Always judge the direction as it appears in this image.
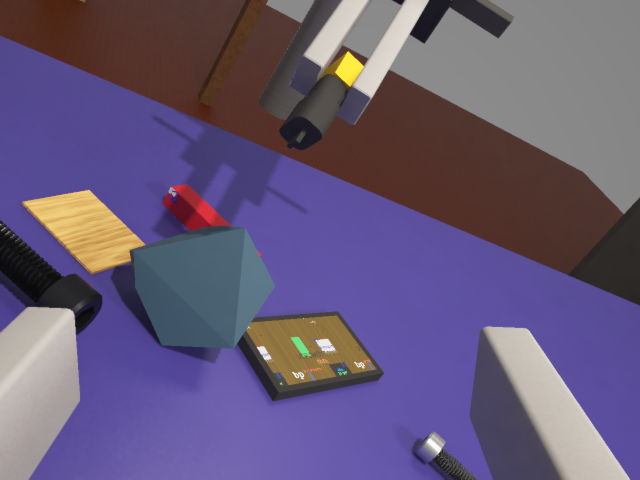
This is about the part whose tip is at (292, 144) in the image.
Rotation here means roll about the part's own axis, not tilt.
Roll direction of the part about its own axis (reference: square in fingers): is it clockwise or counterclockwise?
clockwise
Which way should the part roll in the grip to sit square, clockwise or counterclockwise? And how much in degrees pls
16° counterclockwise
